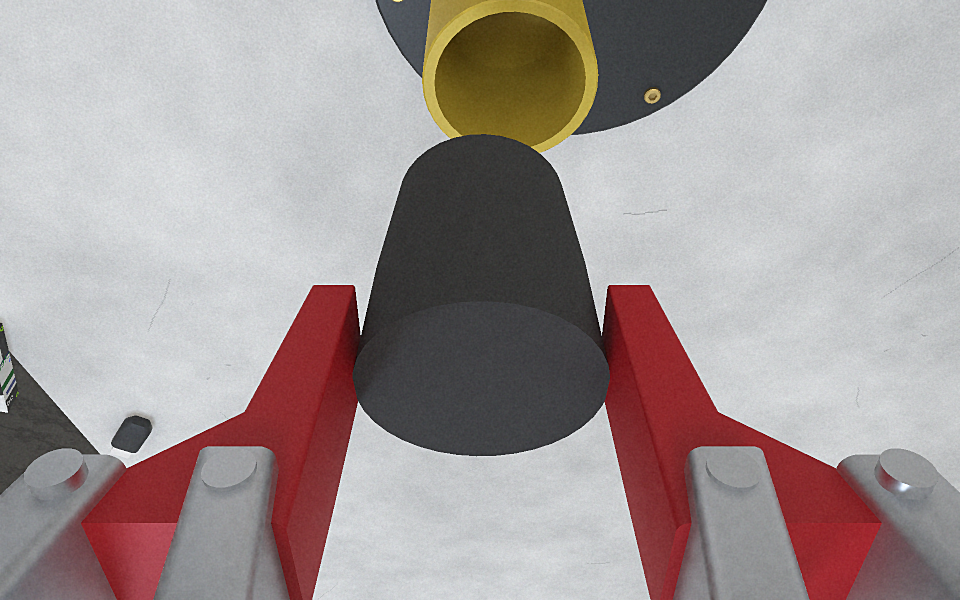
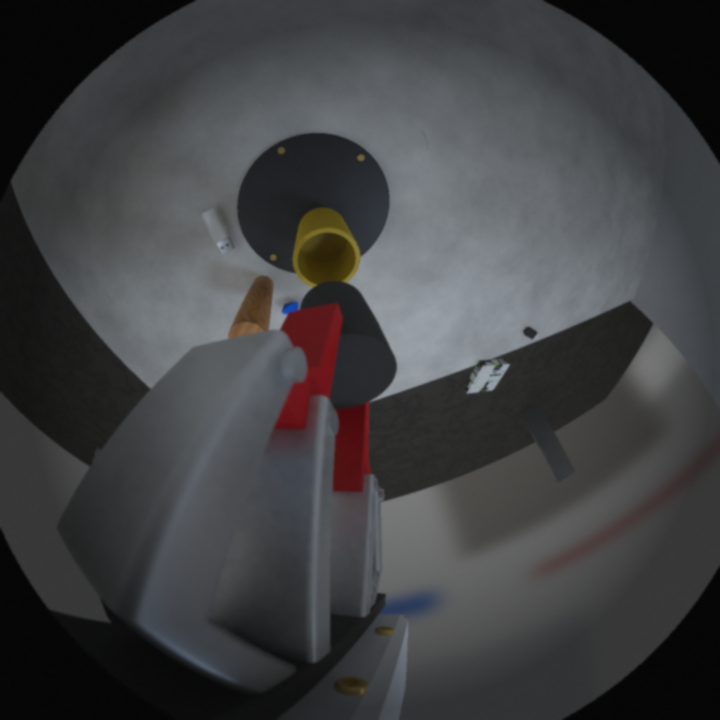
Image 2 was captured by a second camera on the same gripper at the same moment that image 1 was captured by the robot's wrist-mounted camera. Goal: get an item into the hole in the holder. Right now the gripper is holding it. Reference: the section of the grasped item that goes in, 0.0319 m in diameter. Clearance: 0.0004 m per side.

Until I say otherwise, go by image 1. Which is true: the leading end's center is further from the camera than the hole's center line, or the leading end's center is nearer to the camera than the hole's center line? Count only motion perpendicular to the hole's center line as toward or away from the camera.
Nearer
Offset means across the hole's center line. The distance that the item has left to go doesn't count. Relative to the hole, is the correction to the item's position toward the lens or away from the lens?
Away from the lens
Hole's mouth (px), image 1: [509, 86]
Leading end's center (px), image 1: [481, 204]
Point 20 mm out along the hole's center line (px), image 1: [512, 138]
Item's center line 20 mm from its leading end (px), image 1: [481, 288]
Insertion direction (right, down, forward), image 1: [0.00, -0.72, 0.69]
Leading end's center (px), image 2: [332, 310]
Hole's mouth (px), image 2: [326, 260]
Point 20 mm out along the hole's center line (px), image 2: [329, 274]
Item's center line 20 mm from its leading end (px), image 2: [337, 339]
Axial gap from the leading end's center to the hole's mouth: 43 mm
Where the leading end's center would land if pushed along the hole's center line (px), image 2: [326, 270]
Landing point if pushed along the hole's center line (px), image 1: [481, 78]
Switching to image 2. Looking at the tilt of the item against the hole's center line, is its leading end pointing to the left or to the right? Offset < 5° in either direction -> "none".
none
